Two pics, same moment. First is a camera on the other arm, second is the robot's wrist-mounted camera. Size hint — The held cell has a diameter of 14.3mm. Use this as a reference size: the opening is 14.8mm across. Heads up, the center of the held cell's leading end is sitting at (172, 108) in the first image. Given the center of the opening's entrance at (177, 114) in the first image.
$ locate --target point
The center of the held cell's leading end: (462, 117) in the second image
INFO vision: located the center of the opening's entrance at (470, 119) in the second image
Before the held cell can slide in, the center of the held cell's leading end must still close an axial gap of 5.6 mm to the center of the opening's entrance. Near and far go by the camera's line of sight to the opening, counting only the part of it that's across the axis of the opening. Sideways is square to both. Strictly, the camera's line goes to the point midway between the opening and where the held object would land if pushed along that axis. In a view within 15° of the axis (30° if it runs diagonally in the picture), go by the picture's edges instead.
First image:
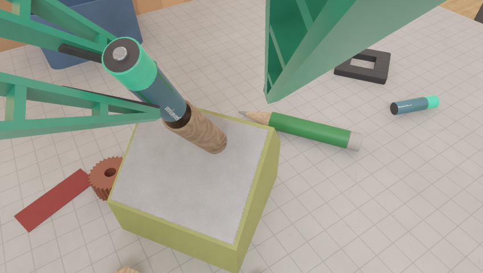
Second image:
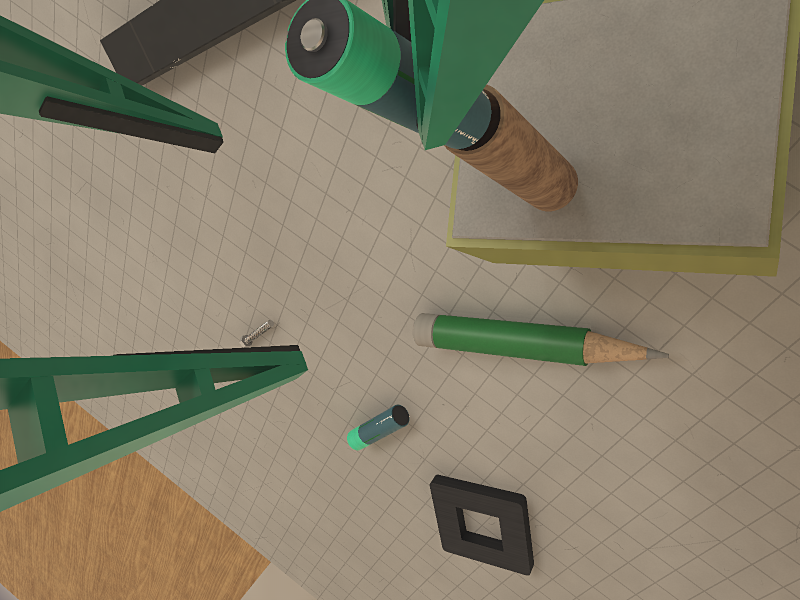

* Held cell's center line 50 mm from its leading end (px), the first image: (121, 54)
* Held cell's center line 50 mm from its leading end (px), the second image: (316, 36)
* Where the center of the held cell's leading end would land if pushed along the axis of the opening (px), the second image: (472, 125)

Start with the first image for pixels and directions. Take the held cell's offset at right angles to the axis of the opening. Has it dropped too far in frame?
No

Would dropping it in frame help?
Yes
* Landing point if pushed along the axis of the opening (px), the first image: (177, 111)
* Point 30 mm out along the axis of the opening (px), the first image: (148, 93)

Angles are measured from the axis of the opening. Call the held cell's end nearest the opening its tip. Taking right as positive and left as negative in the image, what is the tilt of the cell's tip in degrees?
-4°

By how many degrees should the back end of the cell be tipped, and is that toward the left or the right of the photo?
4°, toward the left.

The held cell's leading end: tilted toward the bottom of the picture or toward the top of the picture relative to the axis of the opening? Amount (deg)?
Down, 3 degrees

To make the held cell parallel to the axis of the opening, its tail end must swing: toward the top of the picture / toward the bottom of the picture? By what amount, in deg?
Down, 3 degrees

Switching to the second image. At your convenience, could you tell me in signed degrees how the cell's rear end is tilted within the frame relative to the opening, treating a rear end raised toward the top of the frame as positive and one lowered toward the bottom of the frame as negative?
-5°

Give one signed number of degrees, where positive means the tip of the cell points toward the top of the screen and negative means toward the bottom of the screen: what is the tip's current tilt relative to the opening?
5
